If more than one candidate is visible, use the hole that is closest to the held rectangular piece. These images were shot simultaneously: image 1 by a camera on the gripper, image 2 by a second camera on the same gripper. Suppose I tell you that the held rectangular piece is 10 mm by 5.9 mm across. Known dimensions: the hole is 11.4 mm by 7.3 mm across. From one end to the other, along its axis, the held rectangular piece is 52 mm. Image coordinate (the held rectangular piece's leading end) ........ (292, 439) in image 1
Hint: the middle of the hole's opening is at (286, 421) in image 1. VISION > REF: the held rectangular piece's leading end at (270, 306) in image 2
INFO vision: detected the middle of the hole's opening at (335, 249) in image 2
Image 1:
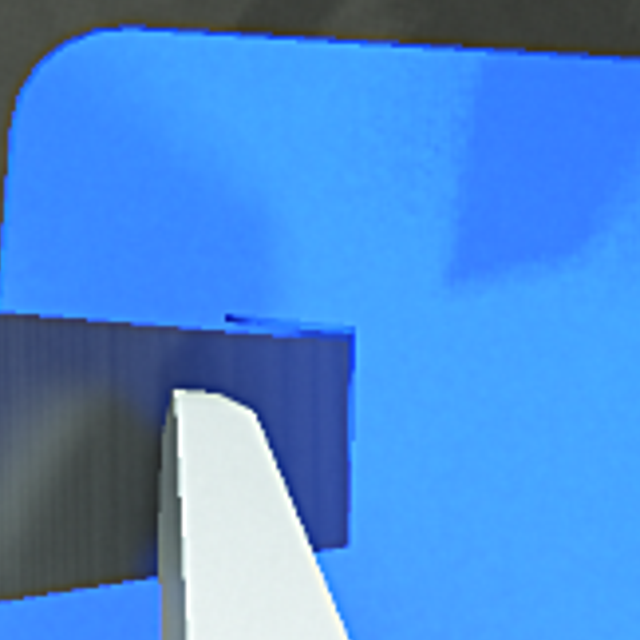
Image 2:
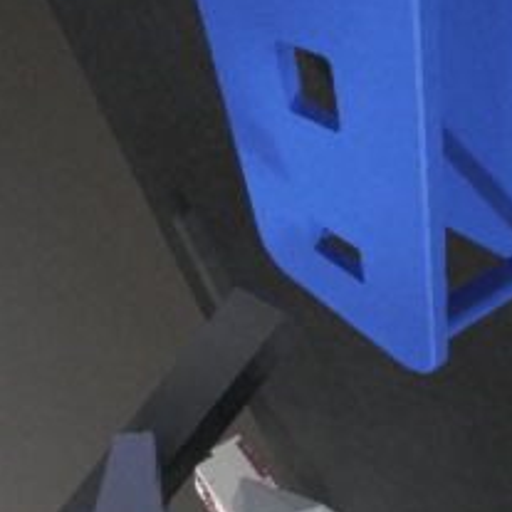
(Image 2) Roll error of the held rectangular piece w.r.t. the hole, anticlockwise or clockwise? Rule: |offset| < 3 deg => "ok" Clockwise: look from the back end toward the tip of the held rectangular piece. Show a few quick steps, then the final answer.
Across its tip, its midline runs from (247, 293) to (296, 320)
Matched to the hole, that would run from (246, 292) to (297, 321)
So it's rolled about 1° anticlockwise
Answer: ok

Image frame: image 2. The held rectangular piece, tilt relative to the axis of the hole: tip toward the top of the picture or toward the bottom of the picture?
Up

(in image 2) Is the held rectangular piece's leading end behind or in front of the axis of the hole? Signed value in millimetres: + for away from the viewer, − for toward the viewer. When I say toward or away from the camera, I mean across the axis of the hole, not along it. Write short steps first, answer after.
Tip at (270, 306), hole at (335, 249)
Gap along the axis ≈ 13.6 mm
Pushed straight in, it lands at (348, 257)
Its miss has a component of 6.0 px toward the viewer
Scale that way ≈ 2.92 px/mm
Offset = 6.0 / 2.92 = 2.1 mm
Answer: -2.1

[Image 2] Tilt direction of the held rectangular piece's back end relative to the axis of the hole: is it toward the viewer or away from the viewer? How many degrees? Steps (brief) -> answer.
If it were straight, the held rectangular piece would be seen about 73° from end-on
It's seen about 81° from end-on
Its back end leans 81 - 73 = 8° away from the viewer, so its tip points toward the viewer
Answer: Away, 8 deg

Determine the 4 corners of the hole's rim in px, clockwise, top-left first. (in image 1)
(225, 314), (355, 326), (350, 532), (215, 517)

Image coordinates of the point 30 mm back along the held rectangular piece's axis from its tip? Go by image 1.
(65, 446)

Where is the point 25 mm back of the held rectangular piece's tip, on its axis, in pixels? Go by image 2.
(165, 440)

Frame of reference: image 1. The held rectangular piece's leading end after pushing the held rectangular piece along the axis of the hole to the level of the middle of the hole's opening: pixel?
(288, 474)
